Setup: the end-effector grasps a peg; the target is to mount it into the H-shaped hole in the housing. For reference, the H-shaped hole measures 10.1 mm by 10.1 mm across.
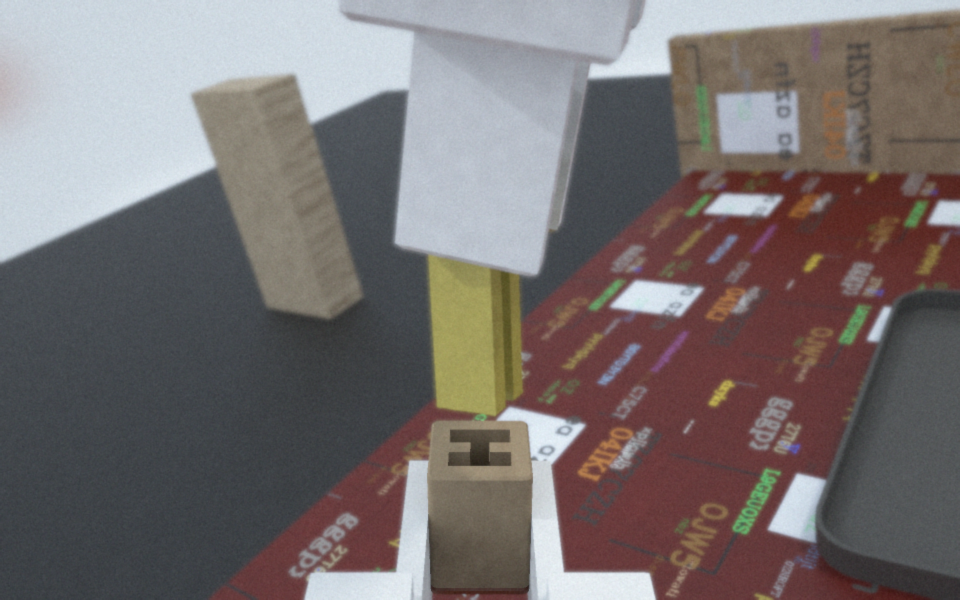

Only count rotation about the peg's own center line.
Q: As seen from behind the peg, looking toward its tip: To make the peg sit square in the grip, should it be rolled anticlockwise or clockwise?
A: anticlockwise
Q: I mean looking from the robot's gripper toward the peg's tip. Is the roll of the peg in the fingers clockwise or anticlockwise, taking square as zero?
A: clockwise
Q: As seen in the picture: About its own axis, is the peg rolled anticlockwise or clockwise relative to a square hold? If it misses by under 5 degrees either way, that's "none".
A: clockwise
